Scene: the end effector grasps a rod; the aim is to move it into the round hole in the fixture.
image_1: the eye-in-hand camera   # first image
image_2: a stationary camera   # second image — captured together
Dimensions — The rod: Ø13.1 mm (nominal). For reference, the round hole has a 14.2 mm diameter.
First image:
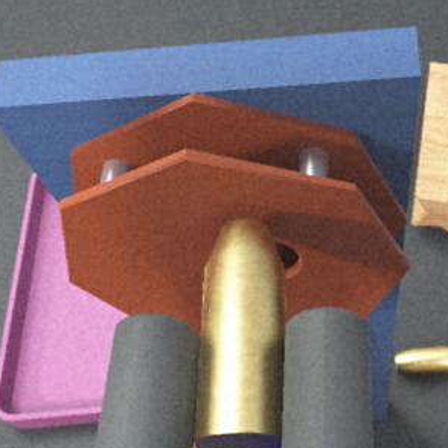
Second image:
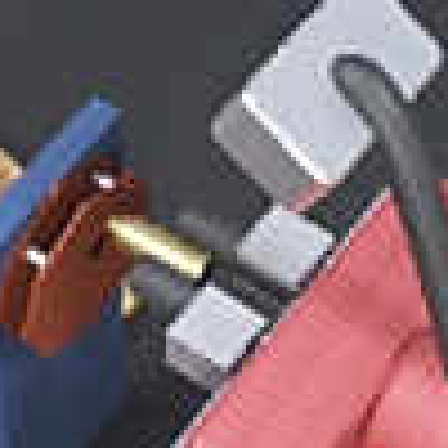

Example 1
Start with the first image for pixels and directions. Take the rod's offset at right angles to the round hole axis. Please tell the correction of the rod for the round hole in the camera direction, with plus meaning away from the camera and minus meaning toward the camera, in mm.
+15 mm
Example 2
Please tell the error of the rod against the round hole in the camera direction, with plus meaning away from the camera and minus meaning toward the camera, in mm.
-15 mm
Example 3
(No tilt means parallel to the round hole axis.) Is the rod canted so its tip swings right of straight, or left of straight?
Left
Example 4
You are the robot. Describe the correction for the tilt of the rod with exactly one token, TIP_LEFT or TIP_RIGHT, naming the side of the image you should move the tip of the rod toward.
TIP_RIGHT
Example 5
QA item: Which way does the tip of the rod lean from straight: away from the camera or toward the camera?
The tip leans 2° away from the camera.
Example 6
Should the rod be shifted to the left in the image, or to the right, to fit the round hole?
It should be shifted to the right.
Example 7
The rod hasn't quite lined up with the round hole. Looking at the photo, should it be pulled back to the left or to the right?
It should be pulled back to the right.
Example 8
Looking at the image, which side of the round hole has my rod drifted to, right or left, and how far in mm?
Left, 3 mm
